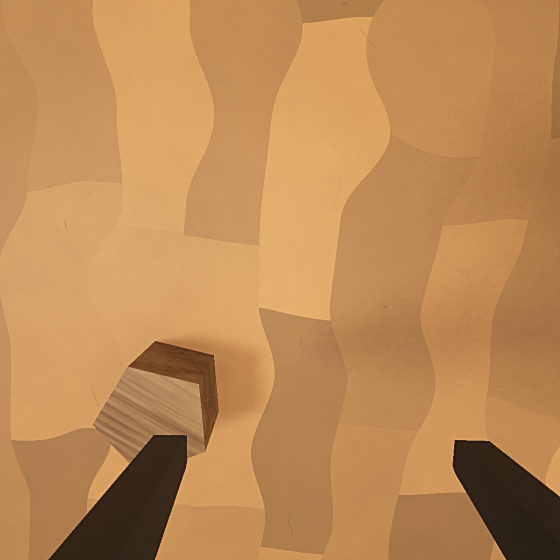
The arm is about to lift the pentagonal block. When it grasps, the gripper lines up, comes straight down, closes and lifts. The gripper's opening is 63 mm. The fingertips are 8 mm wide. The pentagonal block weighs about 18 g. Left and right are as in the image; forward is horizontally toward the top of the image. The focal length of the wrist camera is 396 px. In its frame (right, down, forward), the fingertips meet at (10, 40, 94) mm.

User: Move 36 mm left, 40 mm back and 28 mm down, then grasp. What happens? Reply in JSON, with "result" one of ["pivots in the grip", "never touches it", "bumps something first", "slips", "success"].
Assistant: {"result": "never touches it"}

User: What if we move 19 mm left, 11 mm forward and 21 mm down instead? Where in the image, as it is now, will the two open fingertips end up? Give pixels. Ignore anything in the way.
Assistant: (138, 370) and (359, 374)

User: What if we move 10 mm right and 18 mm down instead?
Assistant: (238, 411) and (461, 415)

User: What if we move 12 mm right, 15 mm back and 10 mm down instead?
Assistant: (241, 478) and (477, 482)

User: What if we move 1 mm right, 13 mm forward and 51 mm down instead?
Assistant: (222, 334) and (397, 337)

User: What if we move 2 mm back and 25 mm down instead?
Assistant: (206, 407) and (417, 411)

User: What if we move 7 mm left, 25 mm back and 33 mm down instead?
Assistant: (193, 462) and (384, 465)
